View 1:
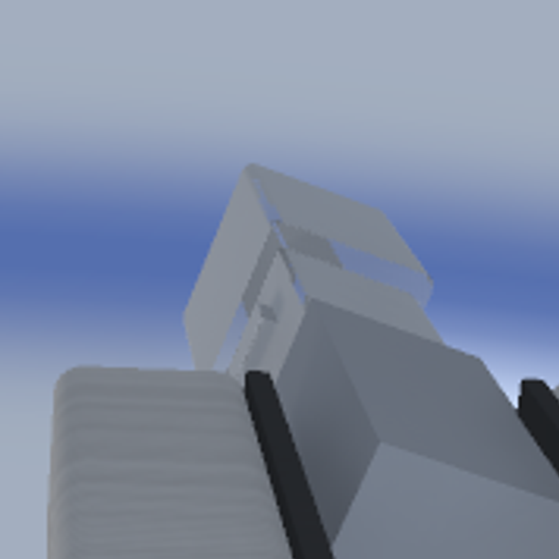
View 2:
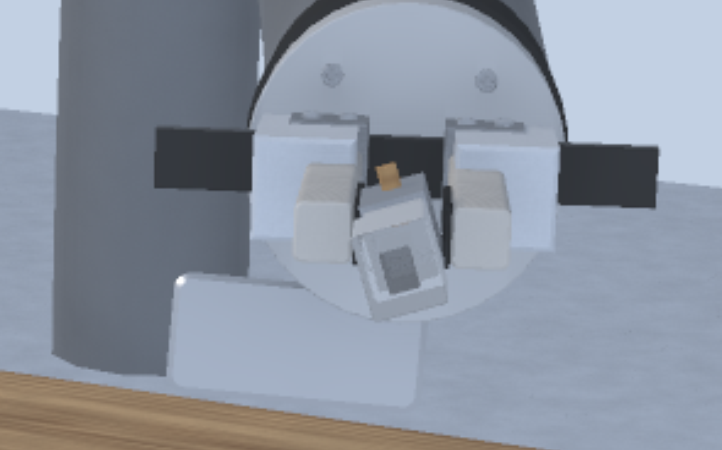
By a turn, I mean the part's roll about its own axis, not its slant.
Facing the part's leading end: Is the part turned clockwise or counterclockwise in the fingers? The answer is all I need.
counterclockwise

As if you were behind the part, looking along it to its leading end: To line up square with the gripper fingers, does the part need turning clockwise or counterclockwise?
counterclockwise

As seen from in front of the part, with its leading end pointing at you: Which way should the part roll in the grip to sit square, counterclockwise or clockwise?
clockwise

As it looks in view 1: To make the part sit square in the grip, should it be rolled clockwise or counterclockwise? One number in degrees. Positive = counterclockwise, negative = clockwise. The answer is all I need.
18
